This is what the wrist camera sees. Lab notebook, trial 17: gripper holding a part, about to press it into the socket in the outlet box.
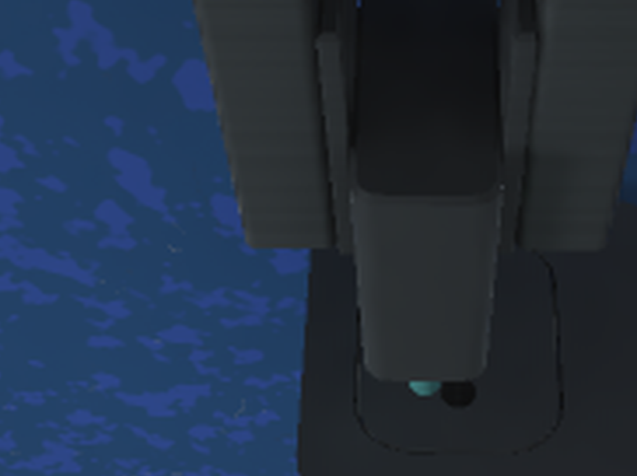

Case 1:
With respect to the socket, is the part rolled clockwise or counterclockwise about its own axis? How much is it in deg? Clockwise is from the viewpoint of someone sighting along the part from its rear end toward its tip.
0°
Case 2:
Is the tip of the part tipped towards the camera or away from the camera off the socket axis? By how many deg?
0°
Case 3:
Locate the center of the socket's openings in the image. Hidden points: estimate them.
(457, 339)
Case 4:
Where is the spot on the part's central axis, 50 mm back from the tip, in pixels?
(426, 101)
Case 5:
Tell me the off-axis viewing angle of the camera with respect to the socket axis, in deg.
32°
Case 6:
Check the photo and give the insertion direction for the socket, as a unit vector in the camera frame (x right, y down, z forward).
[0.02, 0.51, 0.86]
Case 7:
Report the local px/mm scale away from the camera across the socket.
5.4
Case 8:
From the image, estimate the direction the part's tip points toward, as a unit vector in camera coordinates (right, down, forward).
[0.02, 0.51, 0.86]
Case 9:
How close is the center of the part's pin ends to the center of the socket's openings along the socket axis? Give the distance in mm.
3.9 mm
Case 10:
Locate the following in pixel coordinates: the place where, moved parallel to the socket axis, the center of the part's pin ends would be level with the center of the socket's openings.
(425, 343)
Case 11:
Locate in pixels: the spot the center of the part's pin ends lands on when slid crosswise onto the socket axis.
(458, 326)
